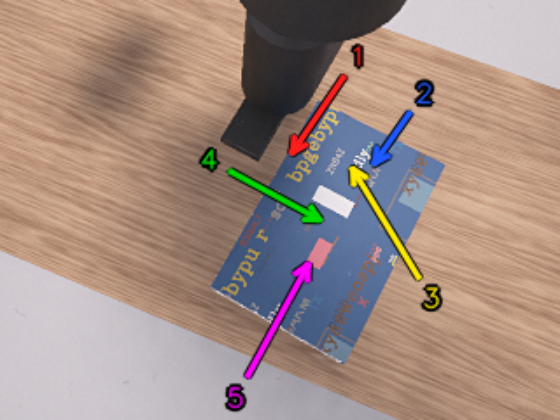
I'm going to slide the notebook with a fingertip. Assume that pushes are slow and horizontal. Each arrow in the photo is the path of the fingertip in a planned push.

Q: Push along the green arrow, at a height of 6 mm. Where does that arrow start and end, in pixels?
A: From [230, 171] to [319, 219]

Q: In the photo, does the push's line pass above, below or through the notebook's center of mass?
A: Through it

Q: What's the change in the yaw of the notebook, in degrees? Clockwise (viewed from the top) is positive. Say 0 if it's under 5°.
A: 0
